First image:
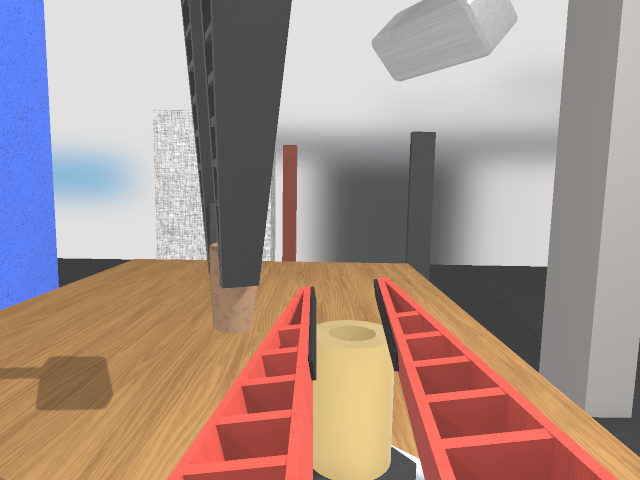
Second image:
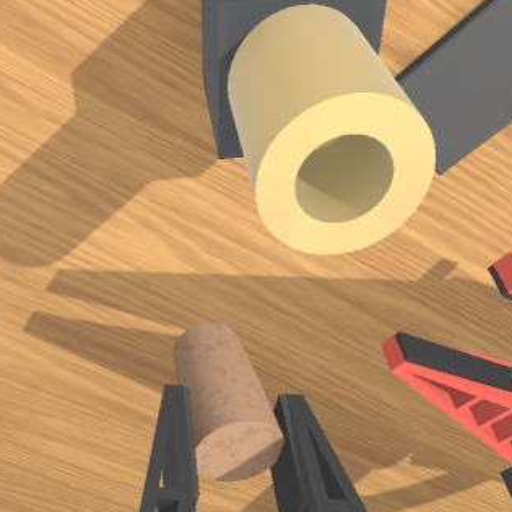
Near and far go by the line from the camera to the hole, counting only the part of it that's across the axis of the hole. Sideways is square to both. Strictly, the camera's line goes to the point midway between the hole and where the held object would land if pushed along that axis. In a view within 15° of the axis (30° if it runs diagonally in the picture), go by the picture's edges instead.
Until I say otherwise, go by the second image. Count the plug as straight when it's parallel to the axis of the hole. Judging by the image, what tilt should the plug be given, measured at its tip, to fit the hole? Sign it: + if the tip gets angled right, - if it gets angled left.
6.7°
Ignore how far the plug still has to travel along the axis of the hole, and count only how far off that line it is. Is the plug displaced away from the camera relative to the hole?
Yes
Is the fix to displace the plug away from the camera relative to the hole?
No
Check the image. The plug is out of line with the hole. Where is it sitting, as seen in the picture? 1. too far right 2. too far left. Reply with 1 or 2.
2
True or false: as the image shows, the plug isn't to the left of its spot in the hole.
False
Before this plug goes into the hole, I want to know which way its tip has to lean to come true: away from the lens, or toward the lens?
Away from the lens
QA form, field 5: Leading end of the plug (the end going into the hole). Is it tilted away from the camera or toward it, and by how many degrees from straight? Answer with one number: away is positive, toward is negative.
-3.5°
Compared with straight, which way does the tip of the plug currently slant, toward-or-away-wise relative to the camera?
Toward the camera
